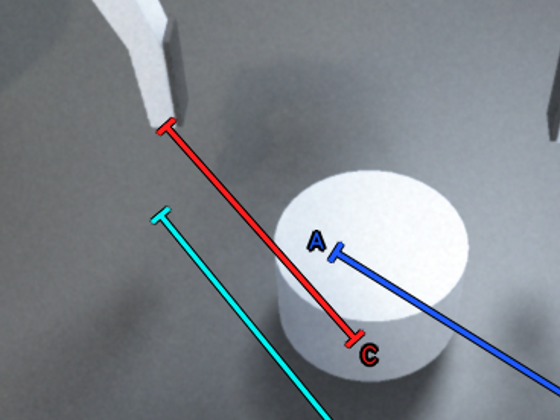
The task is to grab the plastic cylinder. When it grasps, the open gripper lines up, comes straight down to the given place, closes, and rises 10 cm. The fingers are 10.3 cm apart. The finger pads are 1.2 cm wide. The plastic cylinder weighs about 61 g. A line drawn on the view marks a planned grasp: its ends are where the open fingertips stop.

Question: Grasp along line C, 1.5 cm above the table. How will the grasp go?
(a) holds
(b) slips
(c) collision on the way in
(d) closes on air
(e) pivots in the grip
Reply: c
